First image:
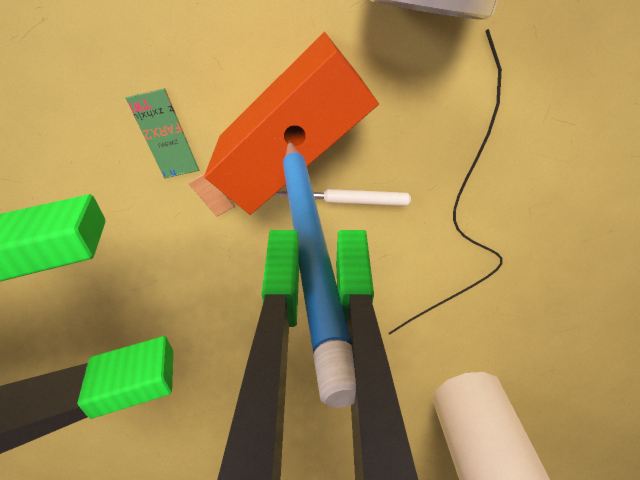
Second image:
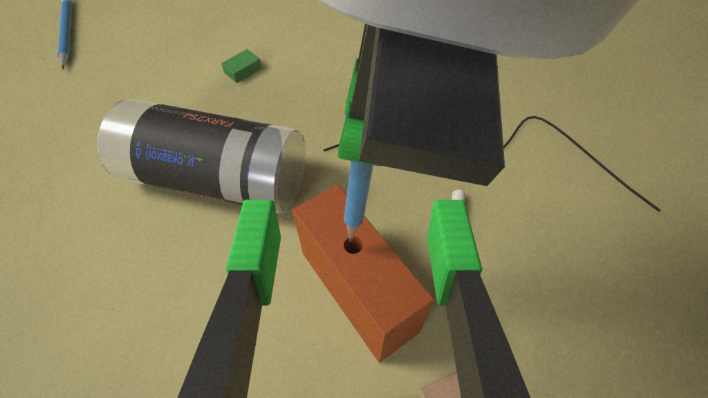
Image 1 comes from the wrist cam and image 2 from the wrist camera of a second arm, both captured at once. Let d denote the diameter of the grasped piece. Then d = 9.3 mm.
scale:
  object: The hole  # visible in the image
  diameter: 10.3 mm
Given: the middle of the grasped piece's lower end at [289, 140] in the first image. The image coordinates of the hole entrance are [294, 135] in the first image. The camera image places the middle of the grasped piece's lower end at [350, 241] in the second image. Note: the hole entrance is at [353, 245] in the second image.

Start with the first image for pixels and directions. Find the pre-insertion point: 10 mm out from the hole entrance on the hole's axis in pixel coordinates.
[295, 143]

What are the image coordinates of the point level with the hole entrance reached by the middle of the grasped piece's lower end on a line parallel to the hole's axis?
[289, 133]

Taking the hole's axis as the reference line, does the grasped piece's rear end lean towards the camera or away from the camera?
away

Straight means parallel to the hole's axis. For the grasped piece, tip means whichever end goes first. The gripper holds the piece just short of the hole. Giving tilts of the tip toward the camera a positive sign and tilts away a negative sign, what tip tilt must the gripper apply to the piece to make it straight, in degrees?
-5°

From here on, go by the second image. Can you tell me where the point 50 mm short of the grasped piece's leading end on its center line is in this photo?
[359, 178]

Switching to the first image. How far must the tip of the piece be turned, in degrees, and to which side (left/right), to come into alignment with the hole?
4 degrees, right

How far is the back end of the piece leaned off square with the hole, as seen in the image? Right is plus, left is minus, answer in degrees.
4°

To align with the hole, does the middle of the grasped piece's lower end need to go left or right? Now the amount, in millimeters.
right, 3 mm

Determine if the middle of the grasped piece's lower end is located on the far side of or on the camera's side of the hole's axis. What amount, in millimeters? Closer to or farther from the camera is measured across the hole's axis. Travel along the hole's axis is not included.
camera's side, 1 mm

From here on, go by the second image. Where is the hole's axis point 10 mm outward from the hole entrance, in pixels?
[353, 236]

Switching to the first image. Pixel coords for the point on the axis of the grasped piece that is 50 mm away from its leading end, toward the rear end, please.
[302, 204]

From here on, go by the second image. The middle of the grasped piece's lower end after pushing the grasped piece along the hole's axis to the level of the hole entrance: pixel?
[350, 249]
